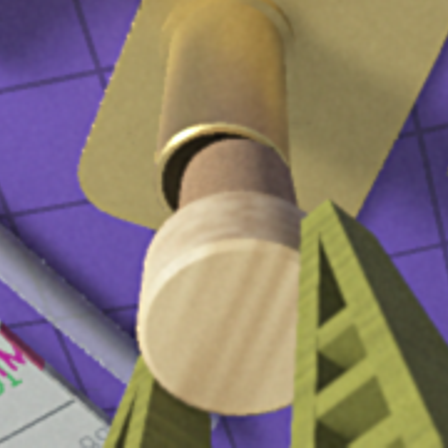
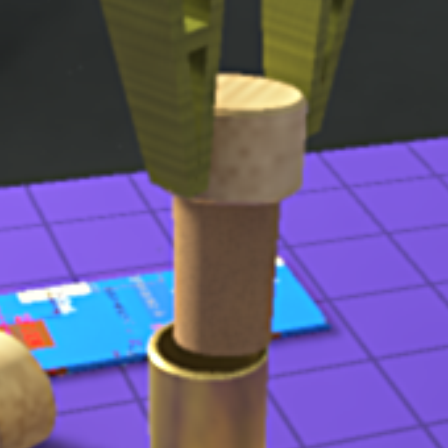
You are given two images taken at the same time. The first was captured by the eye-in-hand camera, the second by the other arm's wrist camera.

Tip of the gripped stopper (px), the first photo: (237, 190)
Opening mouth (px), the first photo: (222, 183)
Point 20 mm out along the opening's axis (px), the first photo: (219, 258)
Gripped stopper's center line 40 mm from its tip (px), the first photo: (241, 314)
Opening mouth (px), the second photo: (209, 344)
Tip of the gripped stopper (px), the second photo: (223, 337)
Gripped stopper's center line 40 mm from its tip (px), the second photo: (229, 122)
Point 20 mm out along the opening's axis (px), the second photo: (210, 248)
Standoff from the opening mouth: 1.6 mm
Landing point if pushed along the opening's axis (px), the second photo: (223, 344)
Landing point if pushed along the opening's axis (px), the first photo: (237, 184)

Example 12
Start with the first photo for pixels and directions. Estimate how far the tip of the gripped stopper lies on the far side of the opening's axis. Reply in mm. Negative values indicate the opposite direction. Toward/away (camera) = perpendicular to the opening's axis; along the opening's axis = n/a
0.1

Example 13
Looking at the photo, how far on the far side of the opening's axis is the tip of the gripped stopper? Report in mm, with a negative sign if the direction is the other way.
0.1

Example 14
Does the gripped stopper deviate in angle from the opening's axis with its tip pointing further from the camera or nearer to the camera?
Further

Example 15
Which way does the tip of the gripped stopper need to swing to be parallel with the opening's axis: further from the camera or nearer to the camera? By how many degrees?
Nearer, 10°

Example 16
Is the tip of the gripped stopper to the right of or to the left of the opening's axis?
Right

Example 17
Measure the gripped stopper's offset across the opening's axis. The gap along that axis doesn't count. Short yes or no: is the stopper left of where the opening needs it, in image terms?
No
